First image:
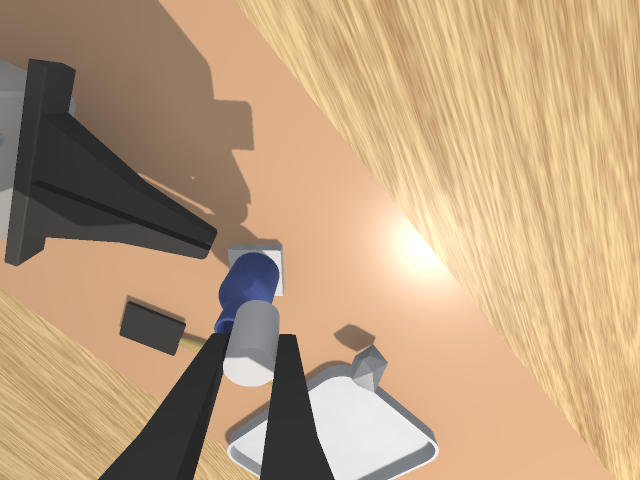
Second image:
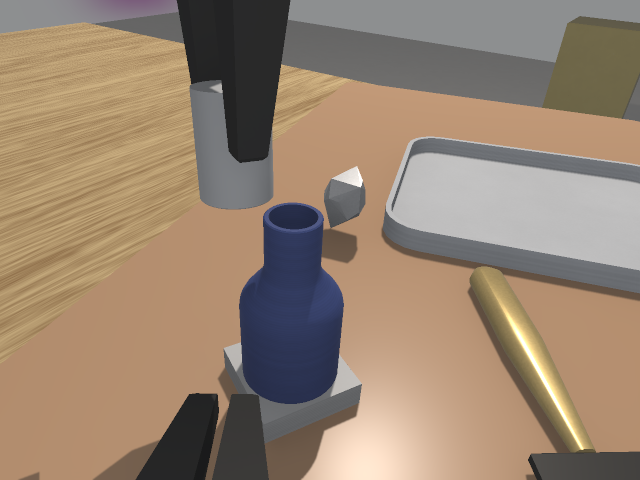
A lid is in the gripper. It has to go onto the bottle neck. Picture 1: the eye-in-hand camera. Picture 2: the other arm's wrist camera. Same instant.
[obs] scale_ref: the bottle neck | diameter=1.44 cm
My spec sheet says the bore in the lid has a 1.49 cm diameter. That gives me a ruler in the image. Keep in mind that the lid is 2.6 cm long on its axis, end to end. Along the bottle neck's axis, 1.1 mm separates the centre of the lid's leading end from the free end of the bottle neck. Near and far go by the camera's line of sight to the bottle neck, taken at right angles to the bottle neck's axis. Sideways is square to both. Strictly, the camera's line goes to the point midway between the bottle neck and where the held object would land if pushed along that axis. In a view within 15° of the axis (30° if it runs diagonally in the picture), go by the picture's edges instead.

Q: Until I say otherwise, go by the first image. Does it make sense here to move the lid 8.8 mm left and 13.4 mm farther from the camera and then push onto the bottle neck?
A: Not yet. Tilt the lid's tail end 6 deg left, pivoting on its leading end. Then make that move, and push it straight on.
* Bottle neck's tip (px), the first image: (230, 331)
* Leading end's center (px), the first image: (258, 317)
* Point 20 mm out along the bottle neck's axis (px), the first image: (214, 367)
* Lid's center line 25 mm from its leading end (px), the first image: (250, 365)
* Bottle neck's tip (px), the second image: (293, 216)
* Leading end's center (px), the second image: (237, 195)
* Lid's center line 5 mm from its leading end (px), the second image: (236, 176)
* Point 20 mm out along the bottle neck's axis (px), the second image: (295, 135)
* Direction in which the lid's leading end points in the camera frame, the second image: [-0.01, 0.89, 0.46]
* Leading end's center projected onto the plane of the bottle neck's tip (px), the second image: (237, 199)
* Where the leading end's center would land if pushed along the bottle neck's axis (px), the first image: (258, 315)
